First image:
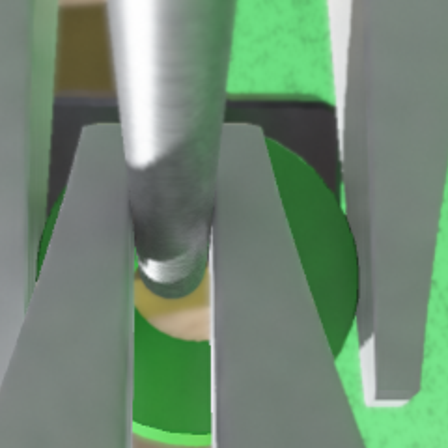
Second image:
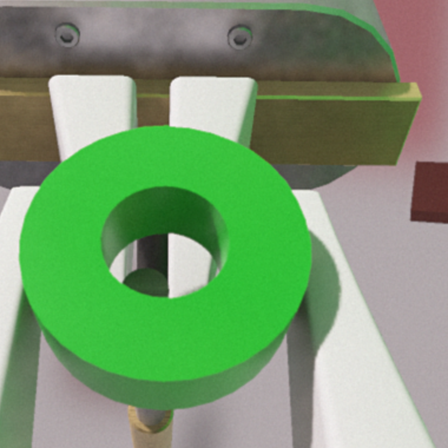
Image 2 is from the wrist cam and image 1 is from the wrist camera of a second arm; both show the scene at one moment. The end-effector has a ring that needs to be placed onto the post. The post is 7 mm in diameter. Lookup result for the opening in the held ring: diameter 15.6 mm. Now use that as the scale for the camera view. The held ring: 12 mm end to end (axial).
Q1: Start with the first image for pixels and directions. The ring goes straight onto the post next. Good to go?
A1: Yes. It's lined up and straight, so push it straight on.
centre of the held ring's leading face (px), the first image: (197, 269)
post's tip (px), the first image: (172, 266)
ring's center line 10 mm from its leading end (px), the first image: (195, 291)
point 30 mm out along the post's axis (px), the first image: (172, 328)
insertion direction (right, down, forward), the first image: [0.00, -0.33, -0.95]
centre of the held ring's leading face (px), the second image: (164, 282)
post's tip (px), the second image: (145, 289)
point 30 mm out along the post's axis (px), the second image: (139, 162)
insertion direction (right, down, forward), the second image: [-0.01, 0.49, 0.87]
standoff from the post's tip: 4.2 mm
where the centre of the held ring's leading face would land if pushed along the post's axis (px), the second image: (164, 295)
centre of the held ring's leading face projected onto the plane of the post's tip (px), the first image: (198, 258)
